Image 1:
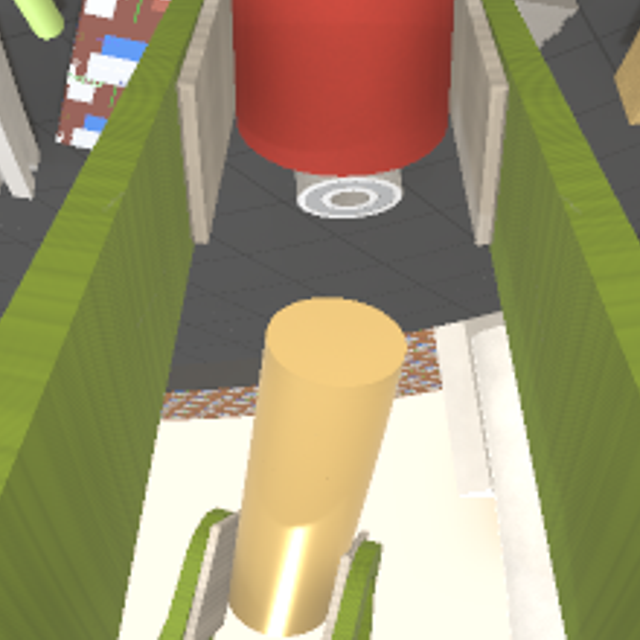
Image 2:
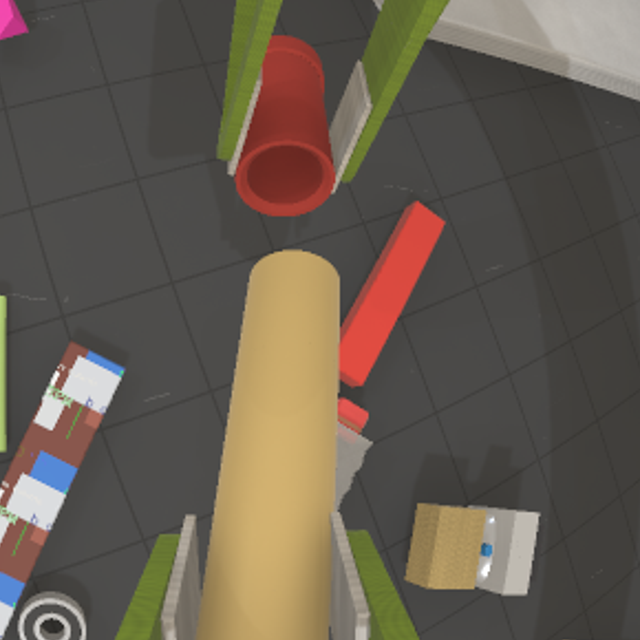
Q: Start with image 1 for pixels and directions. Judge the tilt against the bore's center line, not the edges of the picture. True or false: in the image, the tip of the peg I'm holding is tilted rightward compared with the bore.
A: True
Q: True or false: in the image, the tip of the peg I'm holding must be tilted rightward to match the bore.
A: False
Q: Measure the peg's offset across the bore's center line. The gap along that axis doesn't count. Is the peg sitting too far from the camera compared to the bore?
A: No
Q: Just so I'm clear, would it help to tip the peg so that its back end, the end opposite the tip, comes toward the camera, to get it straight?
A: No
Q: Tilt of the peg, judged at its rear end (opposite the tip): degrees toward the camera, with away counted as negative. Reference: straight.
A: 2°
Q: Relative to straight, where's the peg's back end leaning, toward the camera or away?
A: It's leaning toward the camera.
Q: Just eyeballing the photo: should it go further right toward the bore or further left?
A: It should go further right.
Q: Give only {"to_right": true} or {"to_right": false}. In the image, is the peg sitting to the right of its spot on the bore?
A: {"to_right": false}
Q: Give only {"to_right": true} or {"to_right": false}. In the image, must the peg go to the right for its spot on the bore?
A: {"to_right": true}
